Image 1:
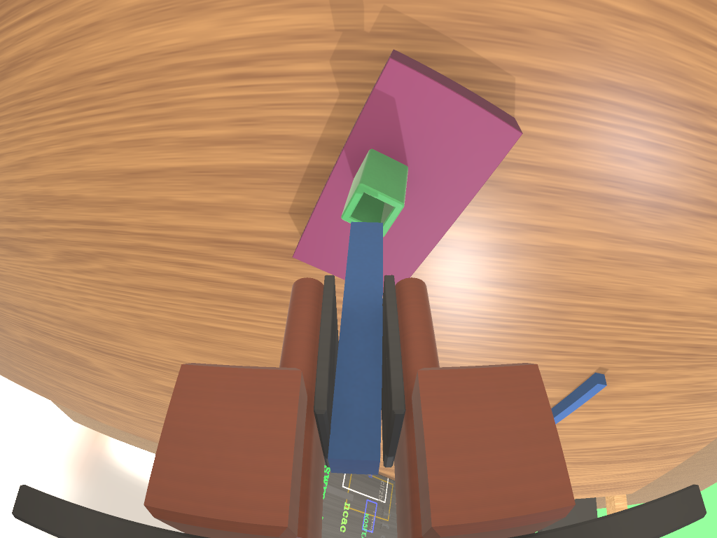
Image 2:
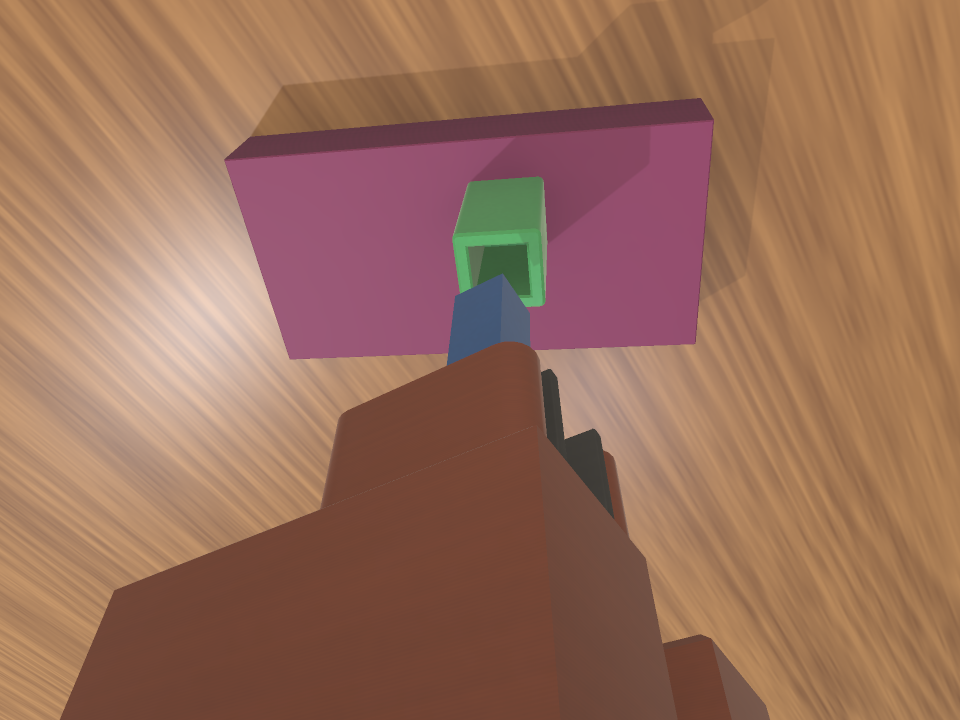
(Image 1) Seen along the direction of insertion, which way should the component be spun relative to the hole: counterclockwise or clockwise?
It should be spun clockwise.
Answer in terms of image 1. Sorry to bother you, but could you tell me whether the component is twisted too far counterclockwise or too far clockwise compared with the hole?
Counterclockwise
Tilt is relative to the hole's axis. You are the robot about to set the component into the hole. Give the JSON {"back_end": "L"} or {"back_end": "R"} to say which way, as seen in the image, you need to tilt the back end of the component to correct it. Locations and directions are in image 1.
{"back_end": "L"}
